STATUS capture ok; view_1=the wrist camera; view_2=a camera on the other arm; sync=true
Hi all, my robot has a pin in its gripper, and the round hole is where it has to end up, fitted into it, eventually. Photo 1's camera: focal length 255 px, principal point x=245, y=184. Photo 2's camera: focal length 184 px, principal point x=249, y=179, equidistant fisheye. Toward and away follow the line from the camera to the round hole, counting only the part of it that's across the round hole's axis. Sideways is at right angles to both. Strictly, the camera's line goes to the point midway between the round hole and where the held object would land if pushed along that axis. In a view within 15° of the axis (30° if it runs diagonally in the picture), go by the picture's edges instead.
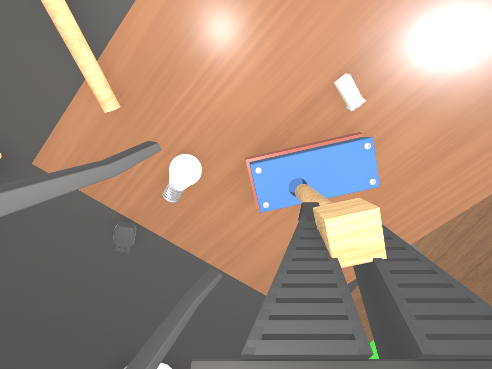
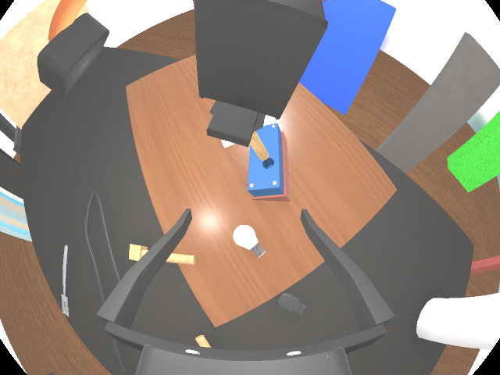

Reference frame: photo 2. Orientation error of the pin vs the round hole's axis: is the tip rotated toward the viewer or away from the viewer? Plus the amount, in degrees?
0 deg
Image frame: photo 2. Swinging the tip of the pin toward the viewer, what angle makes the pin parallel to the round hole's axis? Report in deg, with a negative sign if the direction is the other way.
0
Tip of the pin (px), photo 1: x=303, y=192
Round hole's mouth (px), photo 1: x=298, y=187
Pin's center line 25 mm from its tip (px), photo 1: x=312, y=200
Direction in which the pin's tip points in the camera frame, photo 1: [0.00, -0.17, 0.99]
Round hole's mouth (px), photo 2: x=268, y=163
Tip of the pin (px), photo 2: x=263, y=155
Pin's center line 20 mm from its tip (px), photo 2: x=257, y=146
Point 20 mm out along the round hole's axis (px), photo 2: x=262, y=154
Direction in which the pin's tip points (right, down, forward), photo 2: [0.37, 0.40, 0.84]
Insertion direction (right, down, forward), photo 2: [0.37, 0.40, 0.84]
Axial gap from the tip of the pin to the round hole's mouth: 16.9 mm
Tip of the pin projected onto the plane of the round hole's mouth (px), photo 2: x=268, y=163
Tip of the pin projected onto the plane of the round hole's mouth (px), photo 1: x=298, y=187
